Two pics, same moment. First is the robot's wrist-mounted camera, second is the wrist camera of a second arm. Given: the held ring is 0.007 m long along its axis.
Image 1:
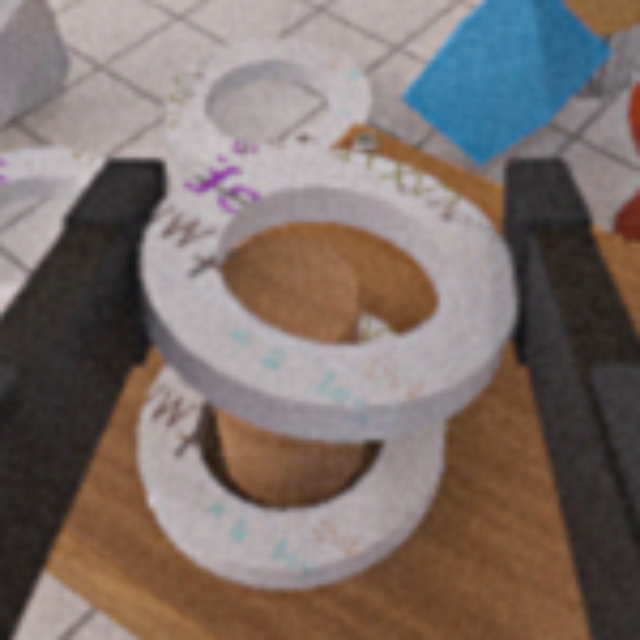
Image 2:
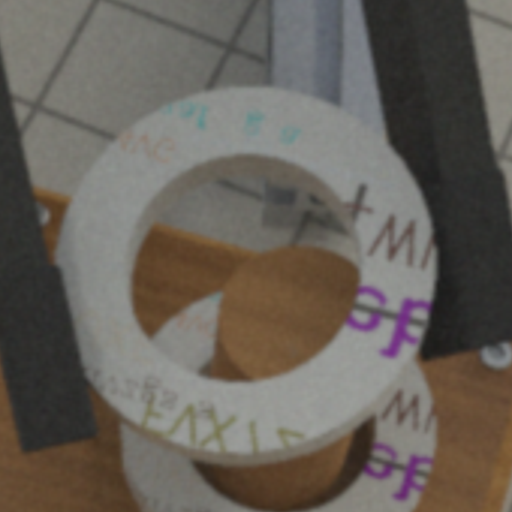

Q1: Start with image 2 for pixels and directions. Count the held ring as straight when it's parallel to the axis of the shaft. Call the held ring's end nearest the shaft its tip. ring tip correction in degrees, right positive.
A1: -5.1
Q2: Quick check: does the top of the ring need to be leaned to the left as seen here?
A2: No.
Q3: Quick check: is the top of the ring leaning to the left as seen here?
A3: Yes.
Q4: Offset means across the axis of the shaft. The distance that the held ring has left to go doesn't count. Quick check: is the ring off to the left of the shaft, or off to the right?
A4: It's off to the left.
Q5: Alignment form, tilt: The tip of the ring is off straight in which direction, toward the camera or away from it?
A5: The tip is off straight by 10.8° away from the camera.
